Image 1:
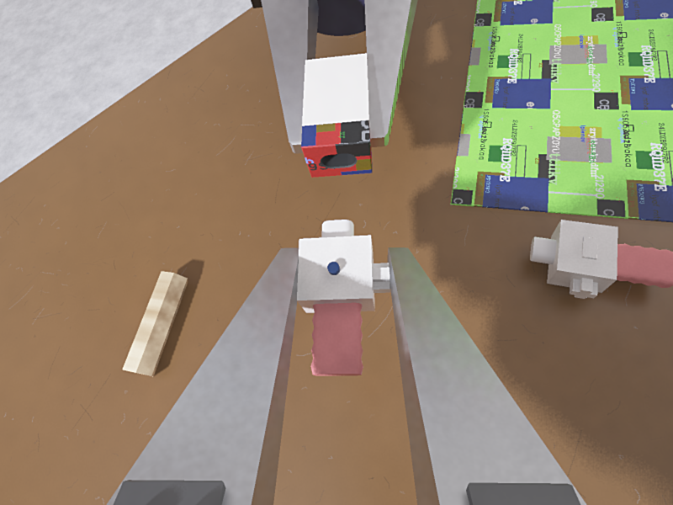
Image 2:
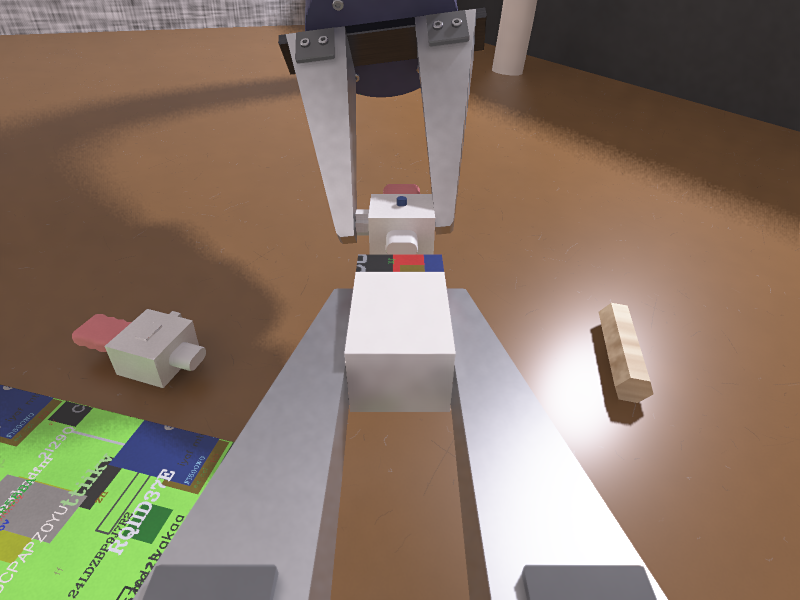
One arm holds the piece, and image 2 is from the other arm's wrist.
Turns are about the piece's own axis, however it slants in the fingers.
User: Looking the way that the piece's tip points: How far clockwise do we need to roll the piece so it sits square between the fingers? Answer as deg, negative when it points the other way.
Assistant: 7
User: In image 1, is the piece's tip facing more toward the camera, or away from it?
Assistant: Away
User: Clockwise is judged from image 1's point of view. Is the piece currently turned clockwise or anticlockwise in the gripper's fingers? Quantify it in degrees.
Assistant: Anticlockwise, 7 degrees
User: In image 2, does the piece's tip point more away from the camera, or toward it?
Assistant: Toward
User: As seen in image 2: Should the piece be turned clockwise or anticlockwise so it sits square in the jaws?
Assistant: Anticlockwise
